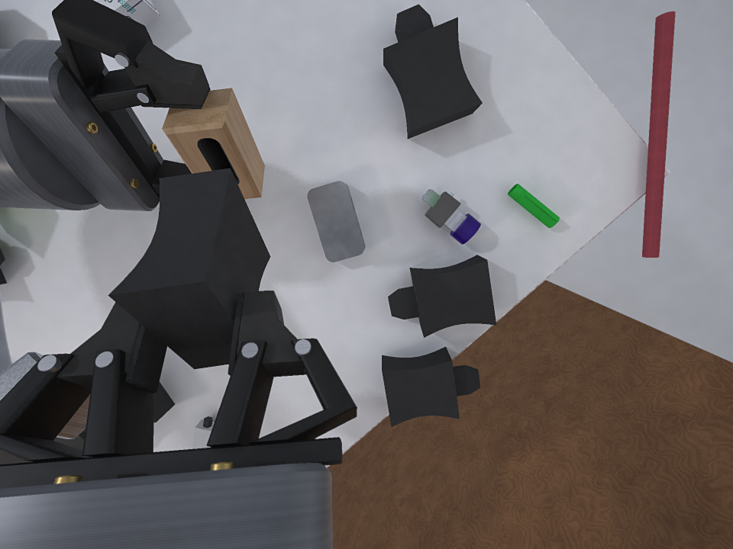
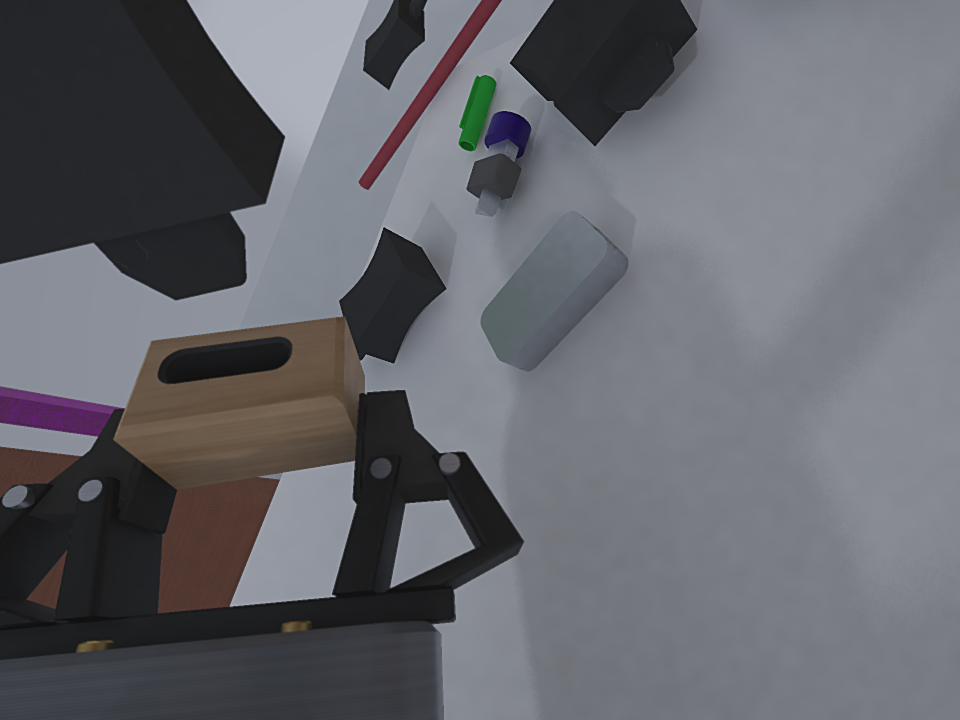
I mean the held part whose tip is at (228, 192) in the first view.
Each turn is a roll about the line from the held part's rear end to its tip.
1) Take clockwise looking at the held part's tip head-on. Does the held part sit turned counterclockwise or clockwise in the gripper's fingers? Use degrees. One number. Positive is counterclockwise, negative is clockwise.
-6
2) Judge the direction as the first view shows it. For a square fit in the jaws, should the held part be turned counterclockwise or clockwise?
clockwise
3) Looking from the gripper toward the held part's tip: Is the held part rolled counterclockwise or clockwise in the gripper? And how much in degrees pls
counterclockwise, 6 deg
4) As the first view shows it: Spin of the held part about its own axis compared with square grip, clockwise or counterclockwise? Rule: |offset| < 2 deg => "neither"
counterclockwise
